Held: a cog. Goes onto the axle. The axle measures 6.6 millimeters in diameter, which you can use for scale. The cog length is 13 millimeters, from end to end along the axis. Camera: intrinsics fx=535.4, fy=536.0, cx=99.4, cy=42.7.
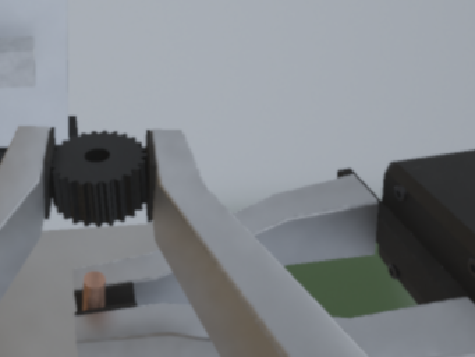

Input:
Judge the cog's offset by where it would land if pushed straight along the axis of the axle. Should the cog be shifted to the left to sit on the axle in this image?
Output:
Yes
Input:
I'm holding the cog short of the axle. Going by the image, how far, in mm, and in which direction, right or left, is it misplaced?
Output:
1 mm, right
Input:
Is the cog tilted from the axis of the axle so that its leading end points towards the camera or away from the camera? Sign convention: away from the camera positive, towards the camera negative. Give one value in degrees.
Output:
0
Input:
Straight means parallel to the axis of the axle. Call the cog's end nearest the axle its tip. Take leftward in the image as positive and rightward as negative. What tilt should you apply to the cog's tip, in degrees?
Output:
6°
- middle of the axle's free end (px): [94, 279]
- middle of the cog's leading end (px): [100, 194]
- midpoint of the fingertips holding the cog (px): [100, 154]
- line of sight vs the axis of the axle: 46°
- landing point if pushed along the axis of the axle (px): [98, 279]
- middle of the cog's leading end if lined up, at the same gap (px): [96, 194]
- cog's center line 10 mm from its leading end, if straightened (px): [101, 163]
